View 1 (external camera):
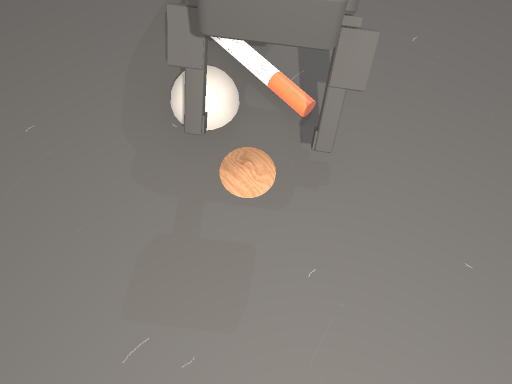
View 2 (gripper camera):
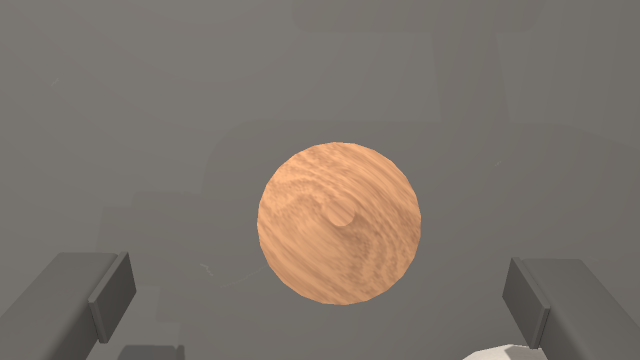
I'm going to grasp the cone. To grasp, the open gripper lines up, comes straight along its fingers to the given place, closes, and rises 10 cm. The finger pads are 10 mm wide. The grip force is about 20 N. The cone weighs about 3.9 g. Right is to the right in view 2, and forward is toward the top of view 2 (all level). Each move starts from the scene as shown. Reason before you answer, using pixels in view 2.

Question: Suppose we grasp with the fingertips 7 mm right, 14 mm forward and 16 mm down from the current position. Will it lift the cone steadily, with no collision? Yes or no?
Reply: Open fingertips: (193, 216) and (503, 220)
Their height above the table: 7 mm
Way in: clear.
The fingers overlap it by 6 mm from their tips.
They meet a corner or a slope.
That's too steep for friction to hold.
Answer: No

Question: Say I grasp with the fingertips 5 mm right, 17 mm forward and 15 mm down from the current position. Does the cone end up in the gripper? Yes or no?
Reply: Open fingertips: (184, 205) and (495, 209)
Their height above the table: 8 mm
Way in: clear.
The fingers overlap it by 6 mm from their tips.
They meet a corner or a slope.
That's too steep for friction to hold.
Answer: No
